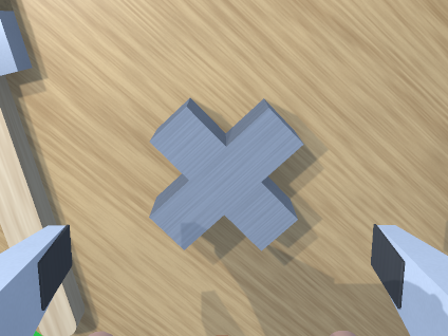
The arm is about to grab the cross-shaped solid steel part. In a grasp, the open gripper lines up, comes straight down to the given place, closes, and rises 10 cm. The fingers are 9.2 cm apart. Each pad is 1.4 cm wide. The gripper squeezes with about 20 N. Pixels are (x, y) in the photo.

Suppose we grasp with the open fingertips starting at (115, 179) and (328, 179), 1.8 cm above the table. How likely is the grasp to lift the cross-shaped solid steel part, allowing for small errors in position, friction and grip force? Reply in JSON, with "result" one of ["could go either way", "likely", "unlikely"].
{"result": "could go either way"}
